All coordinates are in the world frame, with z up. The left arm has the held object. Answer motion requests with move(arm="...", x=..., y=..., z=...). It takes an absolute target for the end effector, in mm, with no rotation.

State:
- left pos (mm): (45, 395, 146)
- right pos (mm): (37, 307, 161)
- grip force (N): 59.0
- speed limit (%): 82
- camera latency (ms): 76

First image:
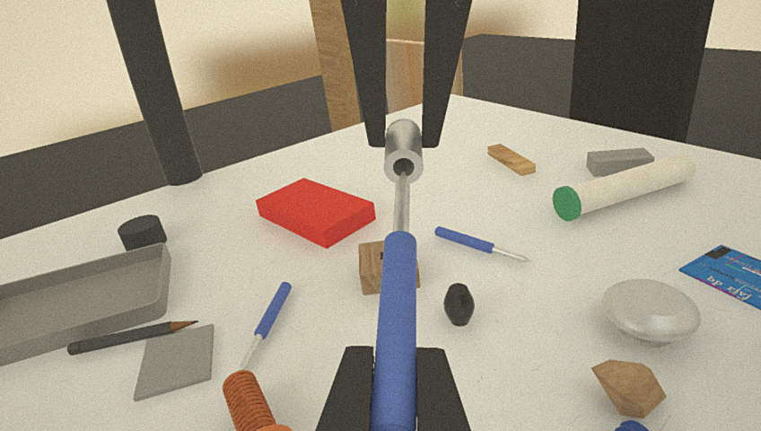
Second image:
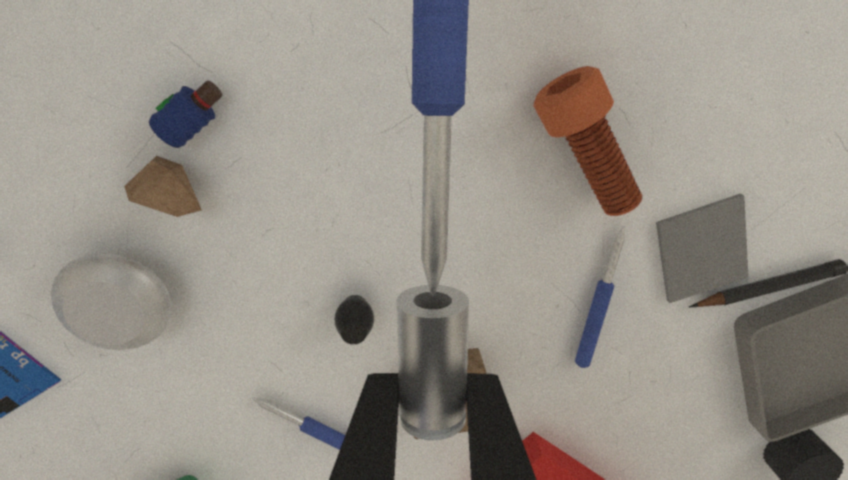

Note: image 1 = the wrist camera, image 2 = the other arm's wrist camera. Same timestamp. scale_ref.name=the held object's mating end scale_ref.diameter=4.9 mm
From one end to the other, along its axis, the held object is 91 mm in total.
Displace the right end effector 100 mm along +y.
move(arm="right", x=37, y=407, z=161)

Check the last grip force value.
59.0 N
